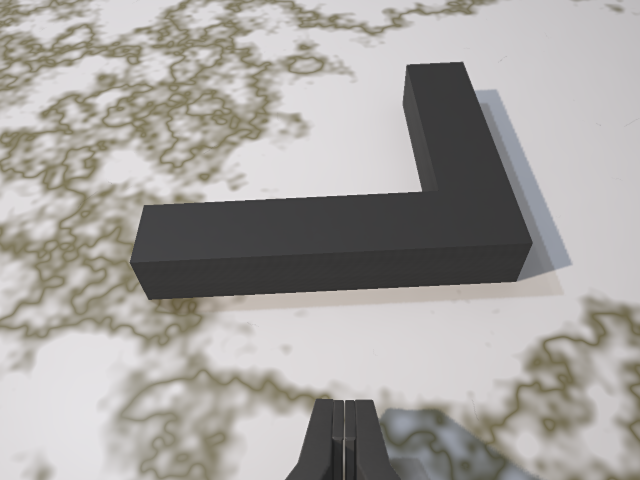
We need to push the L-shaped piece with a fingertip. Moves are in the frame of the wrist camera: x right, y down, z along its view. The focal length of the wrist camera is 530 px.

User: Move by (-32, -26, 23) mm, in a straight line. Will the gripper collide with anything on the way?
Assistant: No
